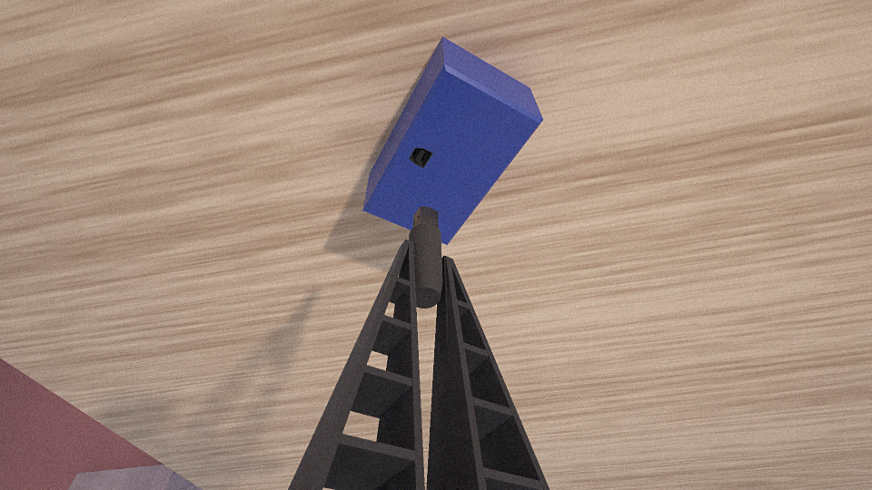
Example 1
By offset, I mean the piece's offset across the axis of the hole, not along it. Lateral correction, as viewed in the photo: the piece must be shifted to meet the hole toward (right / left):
Left
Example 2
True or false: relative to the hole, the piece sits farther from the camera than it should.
True
